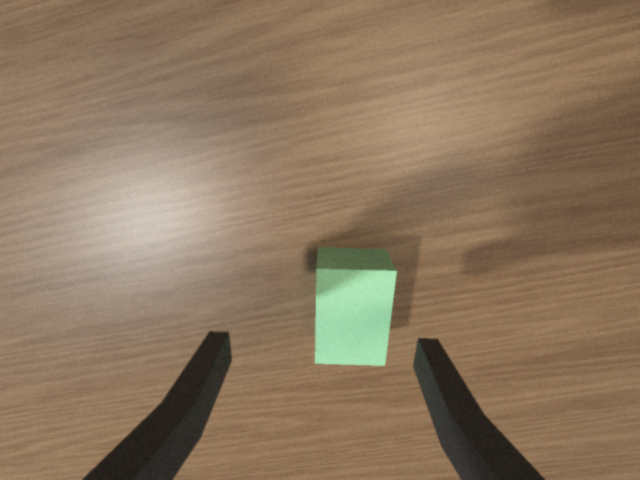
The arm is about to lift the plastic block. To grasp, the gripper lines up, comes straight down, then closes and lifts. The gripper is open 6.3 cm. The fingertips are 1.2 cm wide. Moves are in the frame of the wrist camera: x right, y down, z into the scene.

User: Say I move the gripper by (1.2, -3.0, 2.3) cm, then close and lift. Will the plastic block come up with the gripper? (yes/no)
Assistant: yes
